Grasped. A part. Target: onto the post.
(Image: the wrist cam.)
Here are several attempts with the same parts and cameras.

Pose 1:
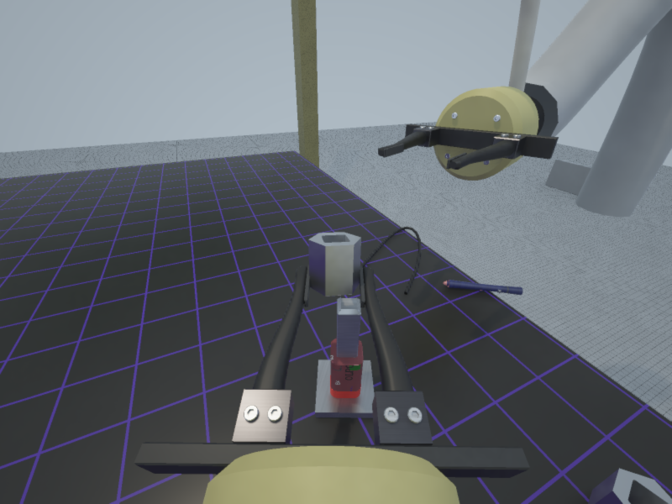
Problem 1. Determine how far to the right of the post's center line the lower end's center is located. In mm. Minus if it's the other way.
-8

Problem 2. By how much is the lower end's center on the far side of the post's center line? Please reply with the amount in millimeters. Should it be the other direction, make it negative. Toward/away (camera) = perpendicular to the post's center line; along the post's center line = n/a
+3

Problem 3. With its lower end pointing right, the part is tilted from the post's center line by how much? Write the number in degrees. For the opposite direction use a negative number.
+1
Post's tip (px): x=349, y=303
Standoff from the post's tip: 10 mm

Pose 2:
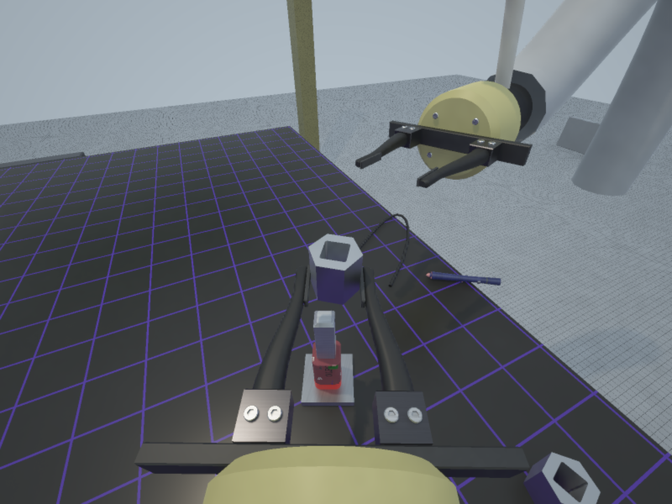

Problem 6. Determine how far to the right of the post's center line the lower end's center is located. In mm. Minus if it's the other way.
+7

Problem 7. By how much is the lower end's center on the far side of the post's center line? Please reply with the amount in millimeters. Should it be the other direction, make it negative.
-1

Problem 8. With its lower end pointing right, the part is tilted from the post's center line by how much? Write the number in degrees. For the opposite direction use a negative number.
-1
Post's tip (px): x=324, y=317
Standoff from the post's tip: 28 mm

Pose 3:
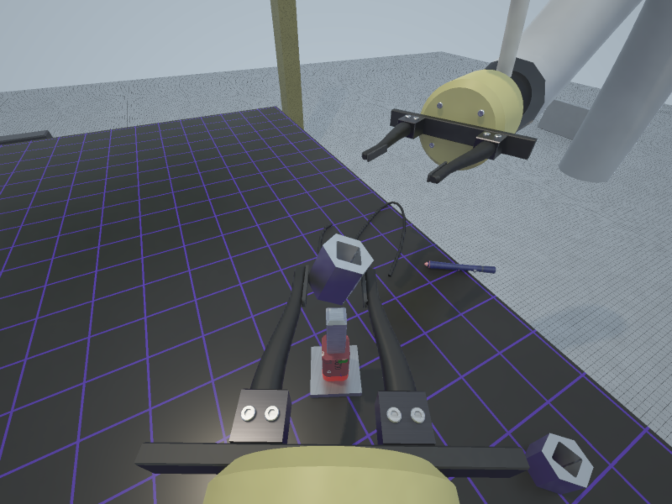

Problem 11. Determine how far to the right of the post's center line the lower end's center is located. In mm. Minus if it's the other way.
-4

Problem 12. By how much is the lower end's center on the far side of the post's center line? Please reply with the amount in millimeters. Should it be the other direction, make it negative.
0

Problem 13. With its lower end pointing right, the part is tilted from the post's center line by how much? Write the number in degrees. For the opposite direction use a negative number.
-21
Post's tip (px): x=336, y=314
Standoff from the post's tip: 28 mm

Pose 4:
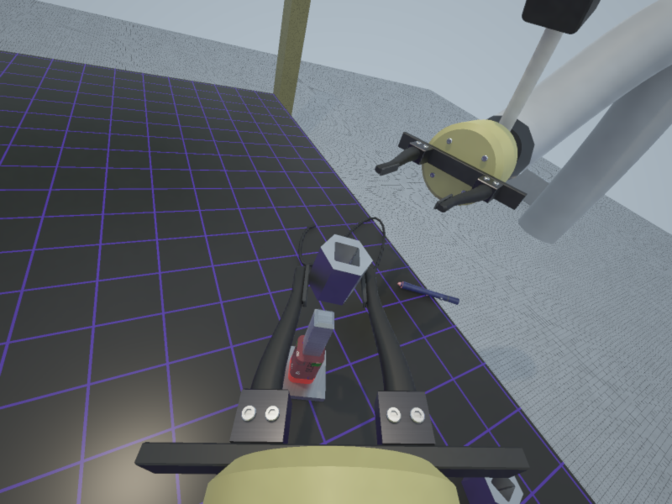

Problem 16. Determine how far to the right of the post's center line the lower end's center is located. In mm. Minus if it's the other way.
-4

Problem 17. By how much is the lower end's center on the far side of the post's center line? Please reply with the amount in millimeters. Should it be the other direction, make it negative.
0

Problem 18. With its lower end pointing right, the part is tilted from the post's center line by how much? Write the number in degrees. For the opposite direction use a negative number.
-4
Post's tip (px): x=325, y=317
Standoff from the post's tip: 27 mm

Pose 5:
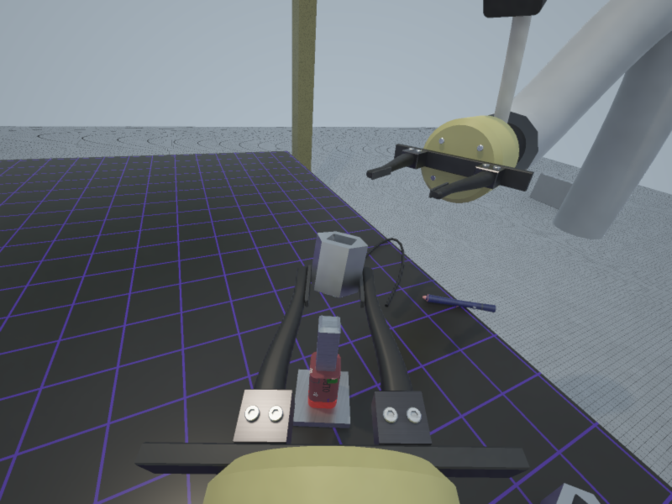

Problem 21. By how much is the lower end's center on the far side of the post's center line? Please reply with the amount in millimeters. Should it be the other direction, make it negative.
+2

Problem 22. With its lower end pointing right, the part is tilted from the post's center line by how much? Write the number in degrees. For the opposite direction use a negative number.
-4
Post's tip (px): x=329, y=321
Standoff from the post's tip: 25 mm

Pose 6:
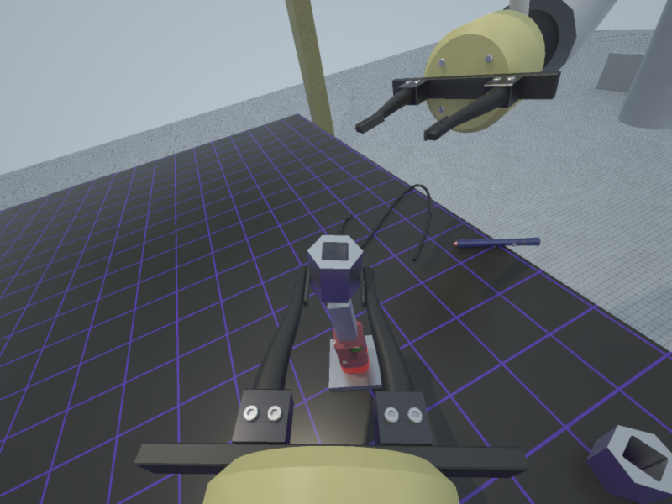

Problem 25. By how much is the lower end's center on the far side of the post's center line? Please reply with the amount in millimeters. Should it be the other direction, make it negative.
0

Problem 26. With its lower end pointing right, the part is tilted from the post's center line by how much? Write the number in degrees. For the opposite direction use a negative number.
-10
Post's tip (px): x=337, y=296
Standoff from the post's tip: 9 mm

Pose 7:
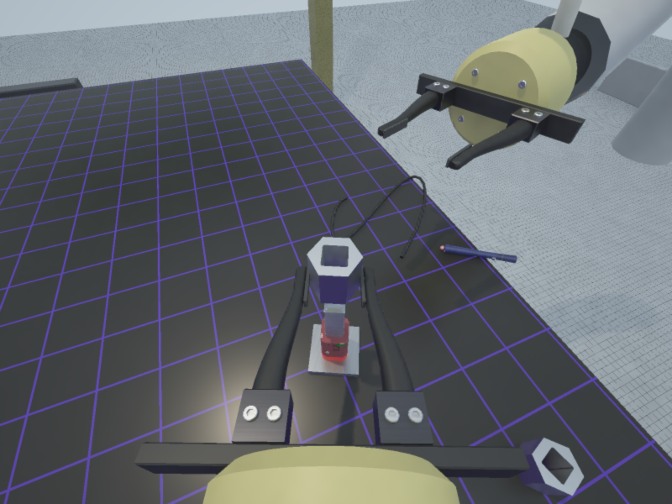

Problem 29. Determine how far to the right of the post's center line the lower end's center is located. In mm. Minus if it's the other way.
0

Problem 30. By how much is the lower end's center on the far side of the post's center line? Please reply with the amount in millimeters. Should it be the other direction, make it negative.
0

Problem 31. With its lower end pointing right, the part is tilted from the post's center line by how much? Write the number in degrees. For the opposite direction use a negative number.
0
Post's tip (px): x=335, y=301
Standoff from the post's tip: 18 mm

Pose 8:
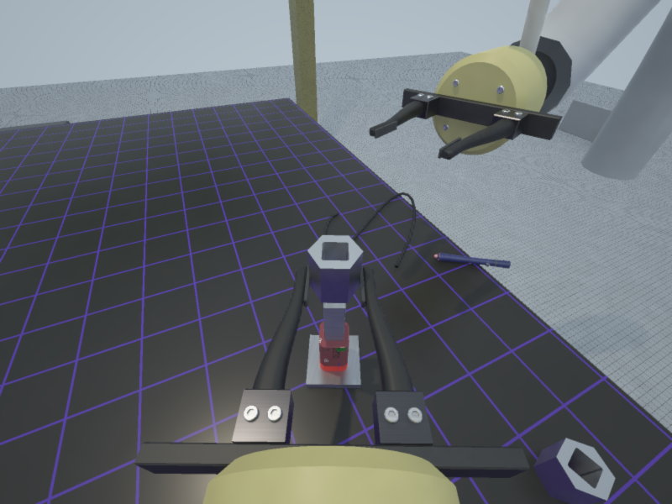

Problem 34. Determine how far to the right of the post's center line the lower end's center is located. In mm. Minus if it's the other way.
0

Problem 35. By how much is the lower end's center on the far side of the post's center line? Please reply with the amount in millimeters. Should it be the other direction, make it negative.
0

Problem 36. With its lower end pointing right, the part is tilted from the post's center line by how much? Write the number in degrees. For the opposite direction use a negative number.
0
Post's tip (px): x=334, y=297
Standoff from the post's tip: 10 mm
